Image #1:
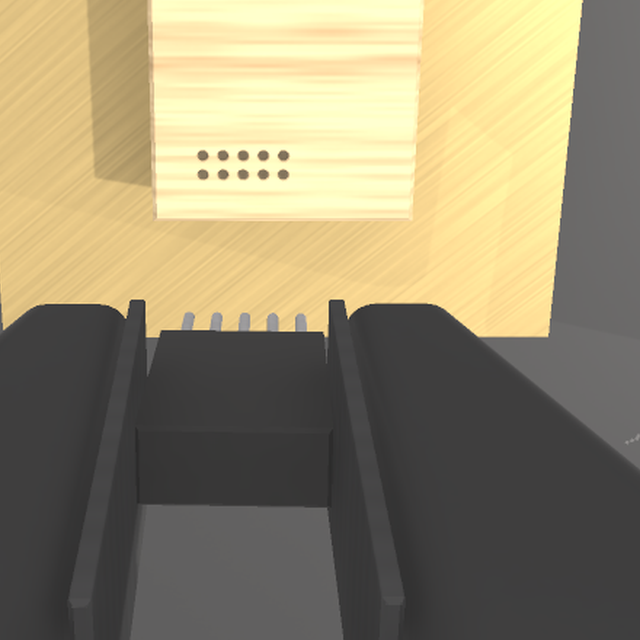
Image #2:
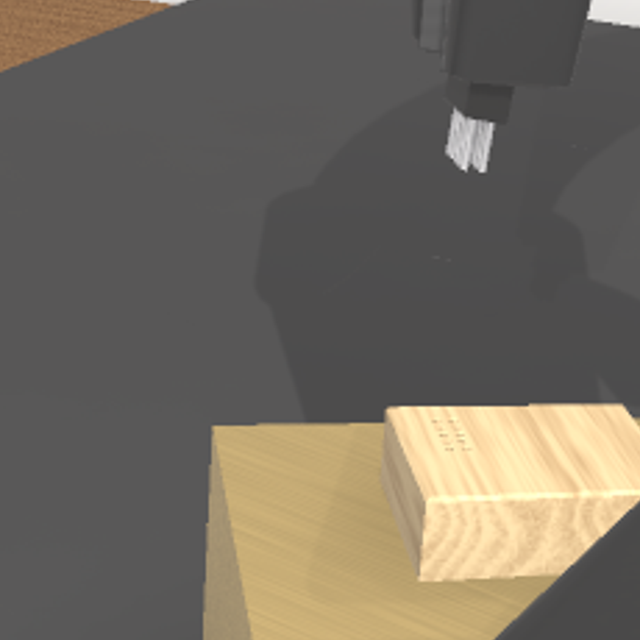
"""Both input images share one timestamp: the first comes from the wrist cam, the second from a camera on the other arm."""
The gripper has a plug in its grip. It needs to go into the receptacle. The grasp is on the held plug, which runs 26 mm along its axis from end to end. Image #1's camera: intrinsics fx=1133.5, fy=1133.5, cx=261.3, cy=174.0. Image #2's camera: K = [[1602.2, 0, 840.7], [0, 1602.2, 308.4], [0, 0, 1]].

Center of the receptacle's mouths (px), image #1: [242, 165]
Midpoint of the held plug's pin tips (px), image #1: [244, 330]
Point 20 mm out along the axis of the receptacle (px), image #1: [243, 224]
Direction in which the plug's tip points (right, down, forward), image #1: [0.02, -0.23, 0.97]
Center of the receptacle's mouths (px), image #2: [451, 434]
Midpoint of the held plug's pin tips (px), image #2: [465, 163]
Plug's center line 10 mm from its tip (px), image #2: [477, 94]
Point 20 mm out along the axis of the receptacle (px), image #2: [463, 309]
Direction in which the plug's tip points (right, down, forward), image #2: [-0.23, 0.95, 0.22]
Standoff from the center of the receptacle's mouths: 42 mm
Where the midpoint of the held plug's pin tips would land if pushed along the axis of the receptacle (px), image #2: [440, 434]
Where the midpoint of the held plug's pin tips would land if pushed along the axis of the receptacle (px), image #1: [242, 178]
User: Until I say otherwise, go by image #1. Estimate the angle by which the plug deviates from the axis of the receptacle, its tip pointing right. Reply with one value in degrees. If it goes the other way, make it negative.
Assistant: 2
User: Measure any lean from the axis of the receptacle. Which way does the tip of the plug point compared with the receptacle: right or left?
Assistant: Right
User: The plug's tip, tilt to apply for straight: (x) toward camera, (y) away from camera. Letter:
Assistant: x
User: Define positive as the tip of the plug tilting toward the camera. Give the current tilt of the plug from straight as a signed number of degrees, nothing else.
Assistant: -6
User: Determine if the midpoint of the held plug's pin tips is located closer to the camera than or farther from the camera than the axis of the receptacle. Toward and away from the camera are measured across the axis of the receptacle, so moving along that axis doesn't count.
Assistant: Farther
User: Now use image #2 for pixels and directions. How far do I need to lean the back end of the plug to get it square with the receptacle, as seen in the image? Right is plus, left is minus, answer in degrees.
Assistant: -5°
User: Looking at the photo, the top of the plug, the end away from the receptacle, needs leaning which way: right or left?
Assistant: left
